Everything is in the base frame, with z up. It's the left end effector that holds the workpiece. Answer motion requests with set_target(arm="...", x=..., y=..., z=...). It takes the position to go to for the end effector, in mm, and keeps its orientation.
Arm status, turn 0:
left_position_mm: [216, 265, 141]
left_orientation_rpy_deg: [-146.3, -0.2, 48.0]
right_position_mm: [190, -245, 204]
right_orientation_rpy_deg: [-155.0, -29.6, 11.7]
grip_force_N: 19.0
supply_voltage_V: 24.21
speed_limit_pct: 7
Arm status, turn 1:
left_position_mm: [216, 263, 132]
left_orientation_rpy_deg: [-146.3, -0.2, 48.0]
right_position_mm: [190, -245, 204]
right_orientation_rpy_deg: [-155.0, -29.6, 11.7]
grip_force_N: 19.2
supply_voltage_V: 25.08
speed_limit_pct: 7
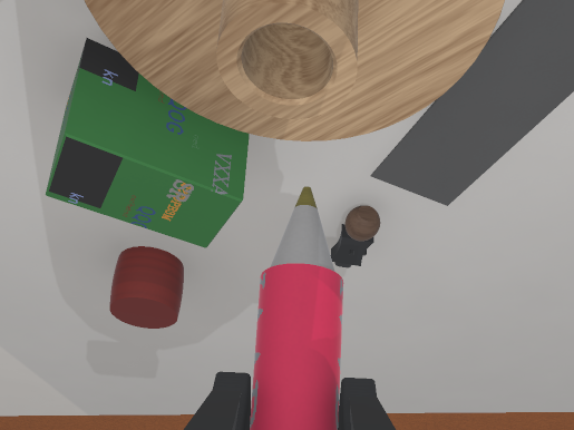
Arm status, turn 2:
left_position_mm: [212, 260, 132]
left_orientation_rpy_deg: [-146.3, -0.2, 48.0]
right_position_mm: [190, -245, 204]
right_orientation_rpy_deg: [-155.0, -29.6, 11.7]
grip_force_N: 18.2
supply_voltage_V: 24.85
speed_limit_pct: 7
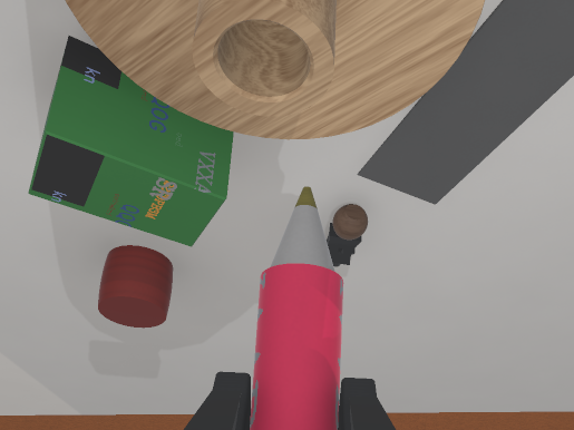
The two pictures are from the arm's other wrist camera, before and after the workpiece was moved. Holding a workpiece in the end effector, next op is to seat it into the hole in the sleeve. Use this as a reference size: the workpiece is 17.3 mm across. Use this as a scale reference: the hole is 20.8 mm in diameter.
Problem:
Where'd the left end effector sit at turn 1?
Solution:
[216, 263, 132]
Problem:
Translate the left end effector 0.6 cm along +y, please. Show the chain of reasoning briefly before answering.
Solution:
Now at [212, 260, 132]
Move by [0, 6, 0]
x: 212 + 0 = 212
y: 260 + 6 = 266
z: 132 + 0 = 132
So: set_target(arm="left", x=212, y=266, z=132)
